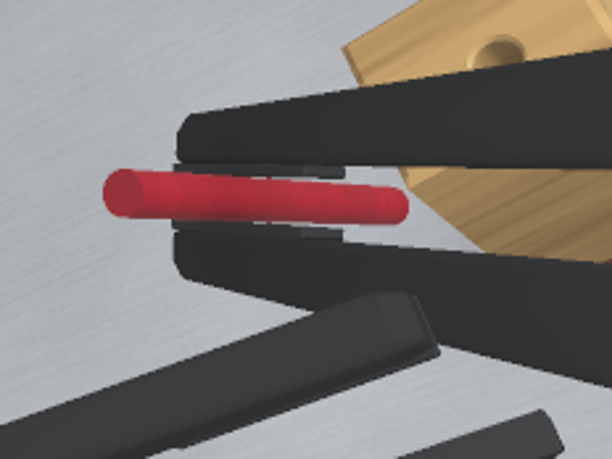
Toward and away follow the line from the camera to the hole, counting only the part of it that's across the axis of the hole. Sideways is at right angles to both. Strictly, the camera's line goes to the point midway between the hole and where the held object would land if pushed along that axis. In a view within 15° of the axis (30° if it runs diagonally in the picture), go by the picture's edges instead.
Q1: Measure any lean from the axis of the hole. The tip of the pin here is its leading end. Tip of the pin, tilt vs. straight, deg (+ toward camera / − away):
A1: -12°
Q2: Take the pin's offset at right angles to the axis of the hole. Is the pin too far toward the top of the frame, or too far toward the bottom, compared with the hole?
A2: Too far toward the bottom
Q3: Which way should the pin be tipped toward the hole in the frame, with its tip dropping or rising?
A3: dropping
